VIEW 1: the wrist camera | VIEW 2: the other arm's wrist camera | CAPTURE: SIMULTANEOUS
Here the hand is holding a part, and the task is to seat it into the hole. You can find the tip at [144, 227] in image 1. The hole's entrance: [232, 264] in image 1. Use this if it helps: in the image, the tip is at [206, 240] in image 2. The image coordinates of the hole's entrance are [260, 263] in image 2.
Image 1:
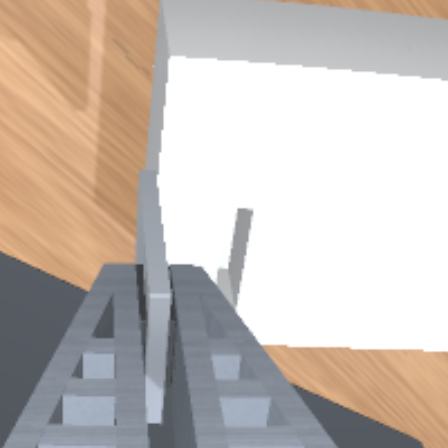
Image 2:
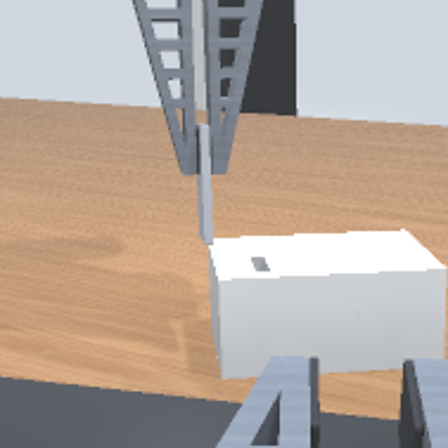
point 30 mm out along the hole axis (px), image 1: [252, 382]
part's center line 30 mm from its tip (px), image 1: [153, 334]
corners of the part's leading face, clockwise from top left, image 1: [138, 169], [156, 170], [150, 281], [134, 281]
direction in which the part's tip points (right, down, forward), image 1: [0.01, -0.49, 0.87]
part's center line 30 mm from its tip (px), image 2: [202, 145]
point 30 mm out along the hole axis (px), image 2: [258, 167]
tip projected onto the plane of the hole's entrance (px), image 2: [206, 257]
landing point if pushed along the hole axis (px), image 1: [143, 208]
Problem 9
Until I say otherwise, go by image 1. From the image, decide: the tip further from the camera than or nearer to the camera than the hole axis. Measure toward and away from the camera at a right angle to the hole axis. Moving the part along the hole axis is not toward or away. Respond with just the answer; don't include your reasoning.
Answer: nearer
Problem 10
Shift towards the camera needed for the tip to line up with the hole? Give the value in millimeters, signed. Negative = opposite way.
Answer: -13.3
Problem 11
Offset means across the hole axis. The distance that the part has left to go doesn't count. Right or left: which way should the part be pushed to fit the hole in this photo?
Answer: It should be pushed to the right.
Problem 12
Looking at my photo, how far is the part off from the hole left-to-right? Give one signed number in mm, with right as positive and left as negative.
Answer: -13.6 mm
